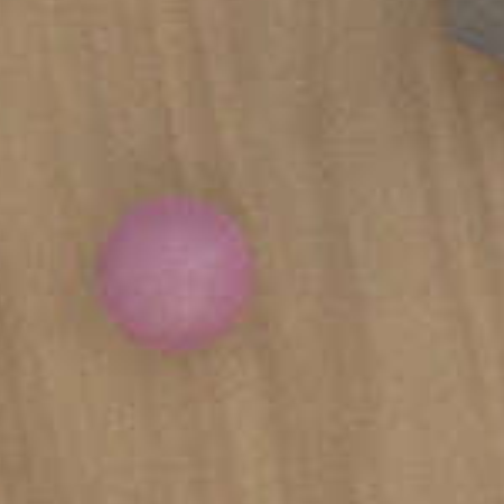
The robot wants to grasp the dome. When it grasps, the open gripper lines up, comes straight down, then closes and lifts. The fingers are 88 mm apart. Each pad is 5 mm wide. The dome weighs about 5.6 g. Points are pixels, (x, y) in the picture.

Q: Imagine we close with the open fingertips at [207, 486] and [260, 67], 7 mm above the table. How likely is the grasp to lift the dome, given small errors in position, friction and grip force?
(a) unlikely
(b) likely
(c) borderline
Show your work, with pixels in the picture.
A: Way in: clear.
The fingers overlap it by 6 mm from their tips.
They meet a corner or a slope.
That's too steep for friction to hold.
Answer: a
